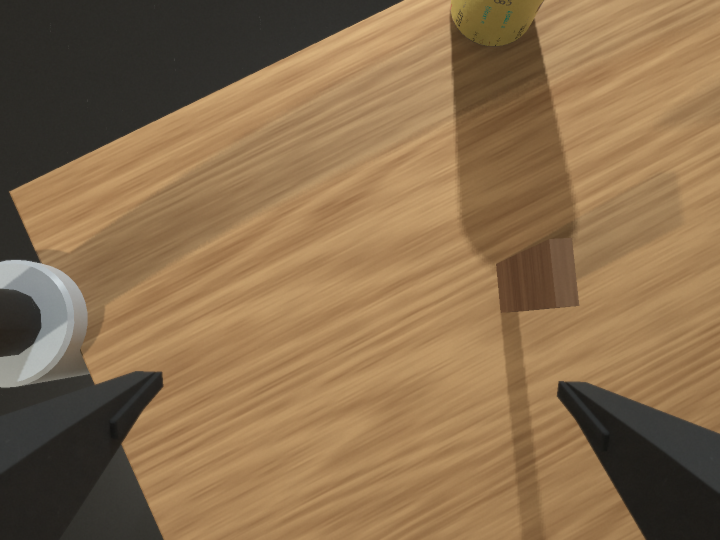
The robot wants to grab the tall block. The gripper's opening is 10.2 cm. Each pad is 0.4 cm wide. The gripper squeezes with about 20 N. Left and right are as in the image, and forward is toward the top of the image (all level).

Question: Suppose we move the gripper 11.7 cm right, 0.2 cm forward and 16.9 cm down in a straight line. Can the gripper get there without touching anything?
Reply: Yes.
